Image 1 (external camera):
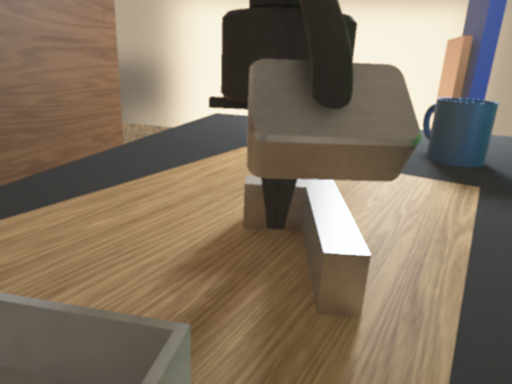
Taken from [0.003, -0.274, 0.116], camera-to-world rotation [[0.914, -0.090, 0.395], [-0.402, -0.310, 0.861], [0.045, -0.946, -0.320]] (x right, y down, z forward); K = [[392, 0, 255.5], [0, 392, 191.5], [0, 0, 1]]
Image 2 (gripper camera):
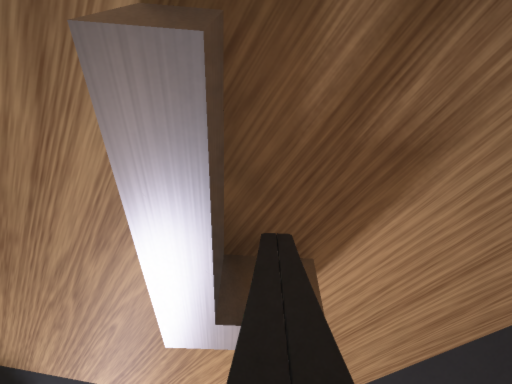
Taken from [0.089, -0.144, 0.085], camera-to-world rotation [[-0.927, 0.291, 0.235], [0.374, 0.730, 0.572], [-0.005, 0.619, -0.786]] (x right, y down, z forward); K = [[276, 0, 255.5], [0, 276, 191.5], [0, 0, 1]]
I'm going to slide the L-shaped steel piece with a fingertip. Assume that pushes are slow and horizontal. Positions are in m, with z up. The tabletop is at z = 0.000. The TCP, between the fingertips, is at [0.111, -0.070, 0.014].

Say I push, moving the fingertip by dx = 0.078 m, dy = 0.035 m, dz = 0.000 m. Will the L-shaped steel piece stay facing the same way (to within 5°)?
No

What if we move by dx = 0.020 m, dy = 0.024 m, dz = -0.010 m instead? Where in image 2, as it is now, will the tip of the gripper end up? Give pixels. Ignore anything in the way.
[251, 263]

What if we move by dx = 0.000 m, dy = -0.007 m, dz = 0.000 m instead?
[269, 225]

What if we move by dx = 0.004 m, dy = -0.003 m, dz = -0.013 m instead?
[263, 210]

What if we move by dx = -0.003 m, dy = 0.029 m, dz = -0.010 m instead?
[301, 259]
